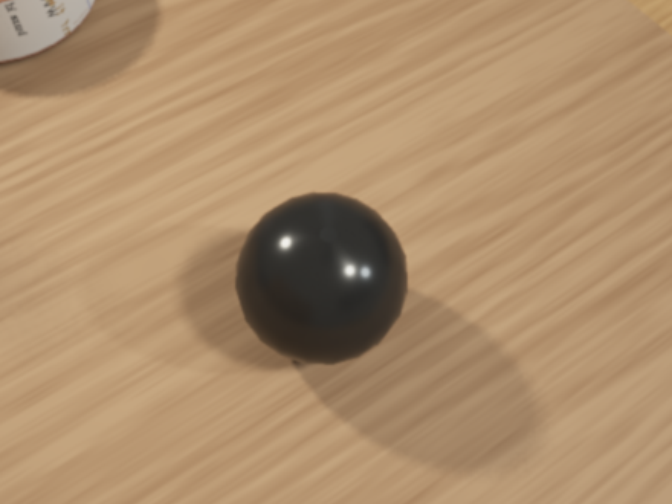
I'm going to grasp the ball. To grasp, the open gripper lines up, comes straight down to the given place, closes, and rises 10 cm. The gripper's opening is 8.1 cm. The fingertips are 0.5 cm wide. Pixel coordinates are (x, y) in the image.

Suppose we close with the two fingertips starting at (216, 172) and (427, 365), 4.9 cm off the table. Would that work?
No.
